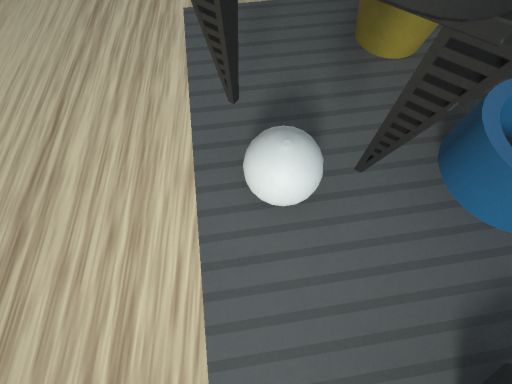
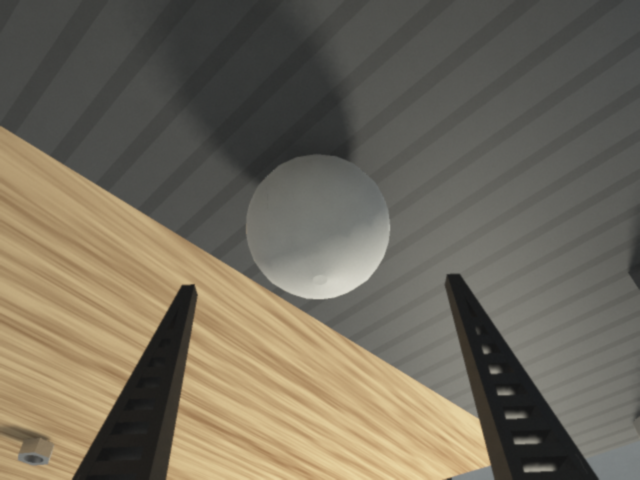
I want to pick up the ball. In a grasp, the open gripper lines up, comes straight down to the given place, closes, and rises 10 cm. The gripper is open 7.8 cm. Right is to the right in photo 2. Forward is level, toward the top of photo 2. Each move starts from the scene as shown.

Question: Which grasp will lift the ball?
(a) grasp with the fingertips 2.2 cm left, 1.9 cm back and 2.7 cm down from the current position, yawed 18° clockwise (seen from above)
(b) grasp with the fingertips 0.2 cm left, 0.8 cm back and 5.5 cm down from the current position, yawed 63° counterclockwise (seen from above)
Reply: (b)

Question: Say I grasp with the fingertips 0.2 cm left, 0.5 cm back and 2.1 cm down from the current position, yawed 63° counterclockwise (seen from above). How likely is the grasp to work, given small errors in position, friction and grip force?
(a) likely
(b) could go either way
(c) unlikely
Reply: b

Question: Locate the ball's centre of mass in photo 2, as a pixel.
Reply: (317, 226)

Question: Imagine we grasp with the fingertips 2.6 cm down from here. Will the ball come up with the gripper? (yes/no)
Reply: yes

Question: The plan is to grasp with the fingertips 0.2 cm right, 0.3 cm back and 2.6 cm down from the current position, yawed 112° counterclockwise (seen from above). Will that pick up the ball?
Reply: Yes.
